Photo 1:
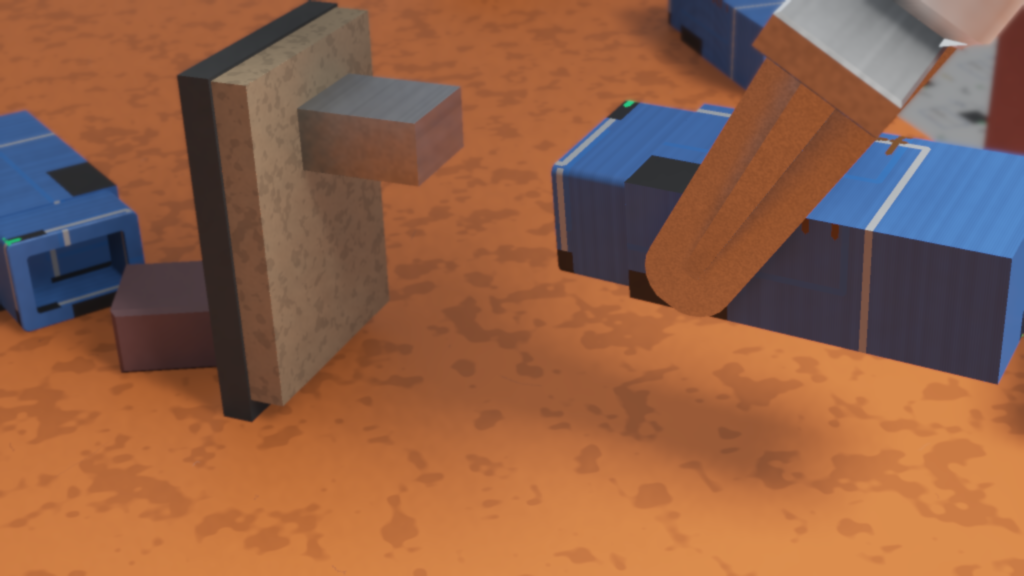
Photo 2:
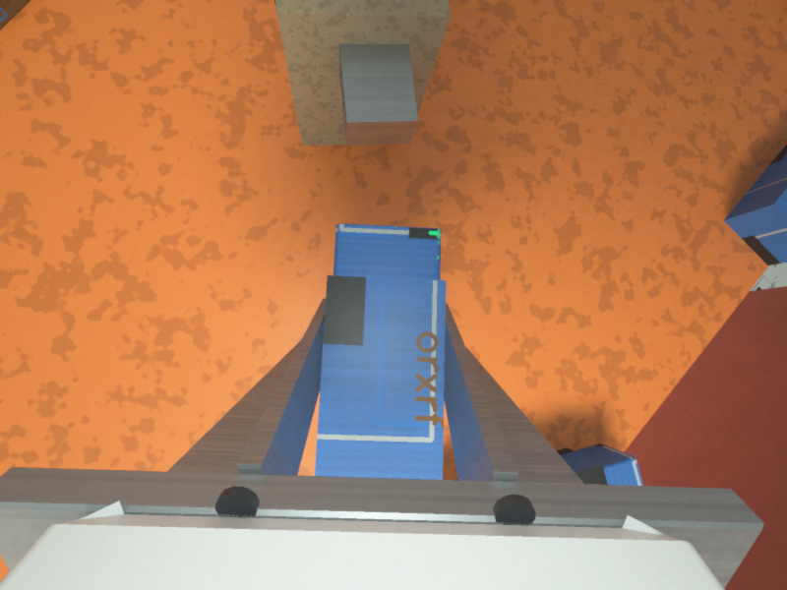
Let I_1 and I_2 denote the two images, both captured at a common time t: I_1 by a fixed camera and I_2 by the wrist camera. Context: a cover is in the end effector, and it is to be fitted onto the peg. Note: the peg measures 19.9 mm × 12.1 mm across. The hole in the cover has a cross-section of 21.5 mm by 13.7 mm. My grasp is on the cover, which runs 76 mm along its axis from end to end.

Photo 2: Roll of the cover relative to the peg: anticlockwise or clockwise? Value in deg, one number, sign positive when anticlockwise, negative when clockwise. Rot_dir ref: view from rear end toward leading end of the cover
6
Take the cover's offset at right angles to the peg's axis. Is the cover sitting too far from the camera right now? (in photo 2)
Yes
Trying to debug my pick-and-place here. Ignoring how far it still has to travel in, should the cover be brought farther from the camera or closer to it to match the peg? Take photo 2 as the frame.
Closer
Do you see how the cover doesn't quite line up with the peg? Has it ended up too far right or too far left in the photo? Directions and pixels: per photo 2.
It's ended up too far left.
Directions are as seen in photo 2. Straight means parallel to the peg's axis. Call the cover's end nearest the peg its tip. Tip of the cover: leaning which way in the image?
Right
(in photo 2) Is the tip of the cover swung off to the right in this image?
Yes.
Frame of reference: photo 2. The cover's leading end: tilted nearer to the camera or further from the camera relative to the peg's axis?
Further
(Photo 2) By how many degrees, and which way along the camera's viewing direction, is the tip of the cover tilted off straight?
2° away from the camera
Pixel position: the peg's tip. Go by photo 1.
(440, 135)
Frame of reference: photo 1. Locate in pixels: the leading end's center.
(593, 183)
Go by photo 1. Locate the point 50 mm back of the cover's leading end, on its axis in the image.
(868, 238)
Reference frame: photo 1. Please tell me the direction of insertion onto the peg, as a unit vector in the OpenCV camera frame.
[-0.93, -0.15, 0.35]
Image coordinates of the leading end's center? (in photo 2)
(388, 236)
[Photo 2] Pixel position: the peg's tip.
(380, 133)
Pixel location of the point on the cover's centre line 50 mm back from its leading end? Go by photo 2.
(381, 410)
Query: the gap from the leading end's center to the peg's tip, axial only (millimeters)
29.6 mm
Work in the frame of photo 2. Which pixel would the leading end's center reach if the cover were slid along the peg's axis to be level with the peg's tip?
(377, 143)
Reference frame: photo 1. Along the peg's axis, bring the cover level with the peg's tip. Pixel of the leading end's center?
(440, 162)
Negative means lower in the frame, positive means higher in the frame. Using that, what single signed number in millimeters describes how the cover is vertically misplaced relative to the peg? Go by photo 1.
-4.9 mm
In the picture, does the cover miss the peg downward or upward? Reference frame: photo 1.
It misses downward in the picture.
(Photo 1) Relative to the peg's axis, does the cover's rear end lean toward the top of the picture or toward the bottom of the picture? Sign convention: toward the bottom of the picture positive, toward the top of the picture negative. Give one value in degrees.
3
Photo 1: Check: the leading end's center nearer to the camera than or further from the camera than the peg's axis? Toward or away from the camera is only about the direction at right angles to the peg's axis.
Further
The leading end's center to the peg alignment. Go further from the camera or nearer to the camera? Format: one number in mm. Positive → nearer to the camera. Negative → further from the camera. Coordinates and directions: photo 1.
1.8
